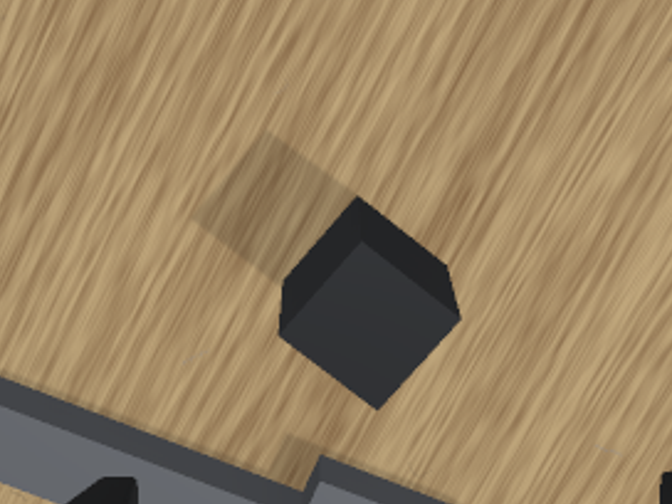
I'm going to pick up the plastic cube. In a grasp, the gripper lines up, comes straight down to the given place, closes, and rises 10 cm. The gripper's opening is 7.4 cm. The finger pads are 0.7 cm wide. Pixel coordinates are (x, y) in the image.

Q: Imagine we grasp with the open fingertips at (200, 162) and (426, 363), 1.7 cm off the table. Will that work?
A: Yes
